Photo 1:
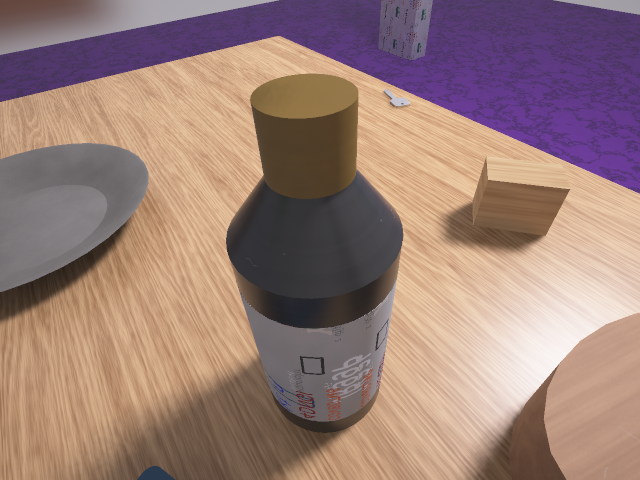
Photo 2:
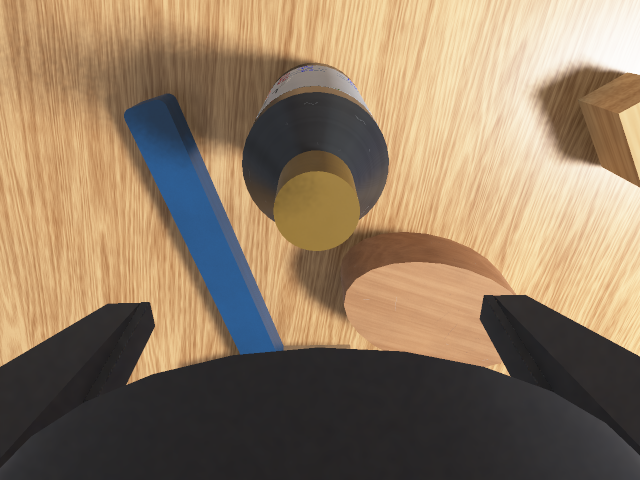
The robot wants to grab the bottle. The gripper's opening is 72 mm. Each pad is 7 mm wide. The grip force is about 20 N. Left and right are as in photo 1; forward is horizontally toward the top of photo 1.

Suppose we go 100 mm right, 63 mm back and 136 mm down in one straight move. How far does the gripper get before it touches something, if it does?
All the way
